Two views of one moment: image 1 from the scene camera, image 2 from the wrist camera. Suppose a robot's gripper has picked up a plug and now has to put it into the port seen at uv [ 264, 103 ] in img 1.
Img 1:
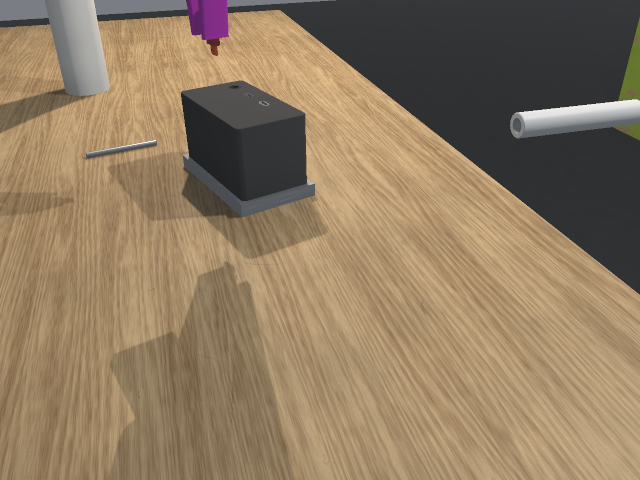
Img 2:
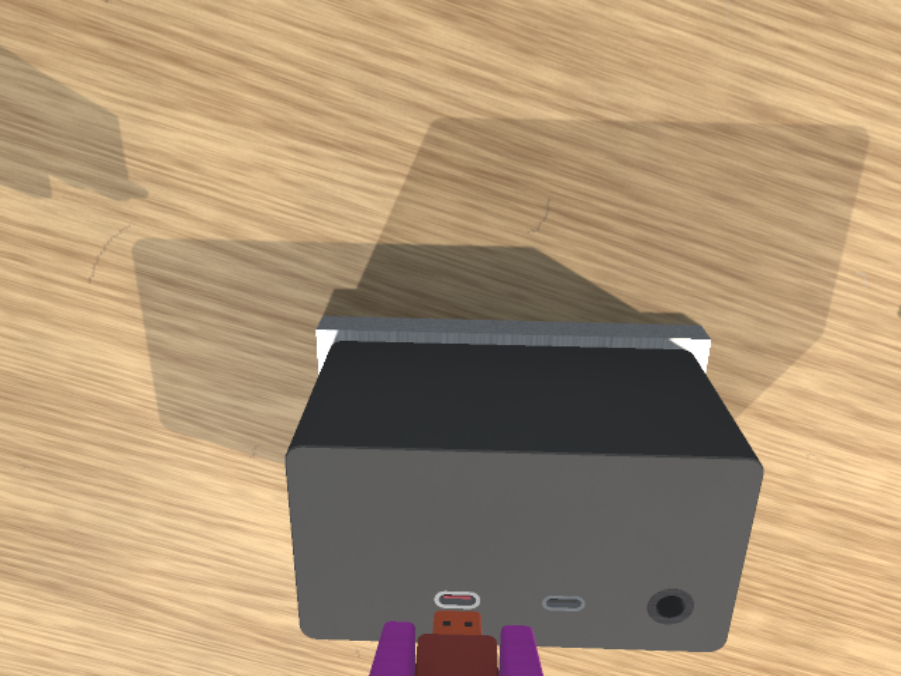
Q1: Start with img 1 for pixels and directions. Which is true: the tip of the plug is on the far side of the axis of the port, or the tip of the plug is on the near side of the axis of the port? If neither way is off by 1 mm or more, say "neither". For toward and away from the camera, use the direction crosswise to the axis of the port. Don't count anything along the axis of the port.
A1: Near side
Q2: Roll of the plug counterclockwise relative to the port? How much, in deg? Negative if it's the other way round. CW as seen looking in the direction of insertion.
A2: 0
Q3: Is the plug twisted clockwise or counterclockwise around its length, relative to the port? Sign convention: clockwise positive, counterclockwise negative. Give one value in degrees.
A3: 0
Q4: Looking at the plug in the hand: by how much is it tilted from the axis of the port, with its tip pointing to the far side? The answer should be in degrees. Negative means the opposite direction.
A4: 1
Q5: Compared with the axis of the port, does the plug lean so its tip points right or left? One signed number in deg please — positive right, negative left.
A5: 2
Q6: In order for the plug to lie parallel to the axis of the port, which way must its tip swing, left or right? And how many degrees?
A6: Left, 2°
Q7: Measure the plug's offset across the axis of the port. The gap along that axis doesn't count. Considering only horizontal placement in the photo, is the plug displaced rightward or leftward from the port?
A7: It's displaced leftward.
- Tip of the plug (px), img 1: (214, 54)
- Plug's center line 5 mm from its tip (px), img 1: (213, 47)
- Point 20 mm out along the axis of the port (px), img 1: (262, 77)
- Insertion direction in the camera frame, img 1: [0.01, 0.86, 0.52]
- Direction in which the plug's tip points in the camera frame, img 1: [0.05, 0.85, 0.53]
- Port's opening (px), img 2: (457, 599)
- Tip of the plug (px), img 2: (457, 615)
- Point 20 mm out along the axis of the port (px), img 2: (455, 666)
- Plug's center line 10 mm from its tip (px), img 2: (456, 660)
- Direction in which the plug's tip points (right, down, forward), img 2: [0.02, -0.37, 0.93]
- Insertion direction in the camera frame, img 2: [0.03, -0.41, 0.91]
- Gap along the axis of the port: 42.2 mm
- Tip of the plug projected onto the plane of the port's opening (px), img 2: (461, 474)
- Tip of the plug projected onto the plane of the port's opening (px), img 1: (220, 112)
